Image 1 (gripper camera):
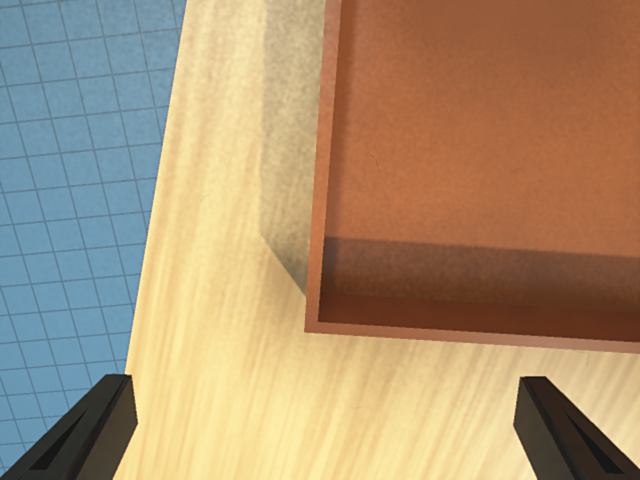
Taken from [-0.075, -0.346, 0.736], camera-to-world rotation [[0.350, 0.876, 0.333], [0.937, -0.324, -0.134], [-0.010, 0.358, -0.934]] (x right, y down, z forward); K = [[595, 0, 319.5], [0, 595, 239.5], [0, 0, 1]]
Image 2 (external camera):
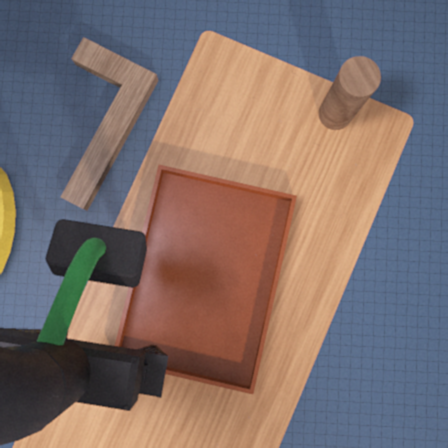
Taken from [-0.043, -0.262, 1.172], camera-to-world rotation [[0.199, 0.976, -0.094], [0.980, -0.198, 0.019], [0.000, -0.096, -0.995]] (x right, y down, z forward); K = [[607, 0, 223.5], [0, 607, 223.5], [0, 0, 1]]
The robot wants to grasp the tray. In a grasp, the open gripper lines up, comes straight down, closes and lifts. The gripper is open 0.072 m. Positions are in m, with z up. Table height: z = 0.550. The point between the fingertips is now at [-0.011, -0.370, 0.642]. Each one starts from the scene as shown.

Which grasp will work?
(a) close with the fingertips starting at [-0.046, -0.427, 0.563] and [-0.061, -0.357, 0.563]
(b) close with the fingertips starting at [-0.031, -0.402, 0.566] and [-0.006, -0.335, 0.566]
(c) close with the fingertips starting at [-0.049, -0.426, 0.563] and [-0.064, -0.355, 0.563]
(b)
